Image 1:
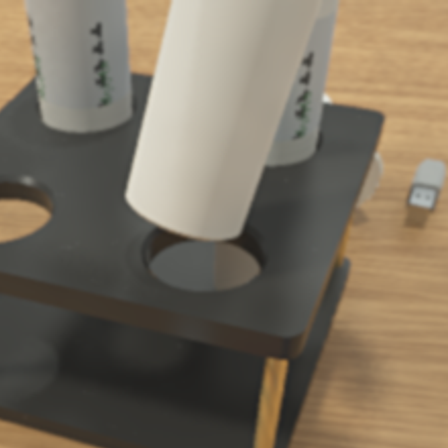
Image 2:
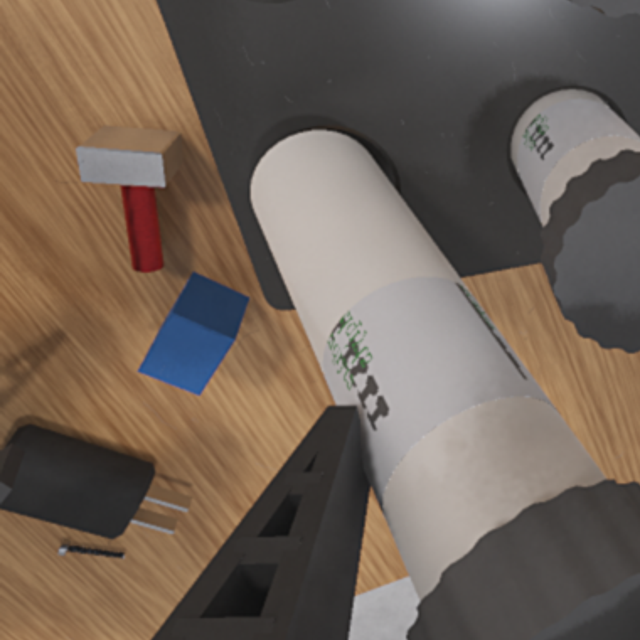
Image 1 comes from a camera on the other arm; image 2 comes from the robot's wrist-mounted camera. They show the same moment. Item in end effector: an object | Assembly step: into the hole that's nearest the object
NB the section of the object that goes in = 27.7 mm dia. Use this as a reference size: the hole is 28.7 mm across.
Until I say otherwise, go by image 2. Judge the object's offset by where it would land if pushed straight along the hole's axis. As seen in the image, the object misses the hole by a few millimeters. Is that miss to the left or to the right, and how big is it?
To the left, 4.0 mm
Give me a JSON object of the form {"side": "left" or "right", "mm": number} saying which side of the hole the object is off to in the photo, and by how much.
{"side": "left", "mm": 4.0}
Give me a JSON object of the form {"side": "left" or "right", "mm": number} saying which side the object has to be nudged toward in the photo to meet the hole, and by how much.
{"side": "right", "mm": 4.0}
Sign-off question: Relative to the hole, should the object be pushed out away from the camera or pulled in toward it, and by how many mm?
Out away from the camera, 3.5 mm
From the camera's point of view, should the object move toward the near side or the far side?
Toward the far side.
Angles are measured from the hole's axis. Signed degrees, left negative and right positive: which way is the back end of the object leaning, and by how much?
+20.4°
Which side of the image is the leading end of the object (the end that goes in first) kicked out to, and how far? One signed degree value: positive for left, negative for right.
20.4°
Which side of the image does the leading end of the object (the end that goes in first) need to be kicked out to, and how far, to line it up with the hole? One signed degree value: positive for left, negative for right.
-20.4°
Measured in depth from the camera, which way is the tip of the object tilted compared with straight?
Toward the camera
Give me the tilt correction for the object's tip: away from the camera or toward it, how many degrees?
Away from the camera, 3.0°
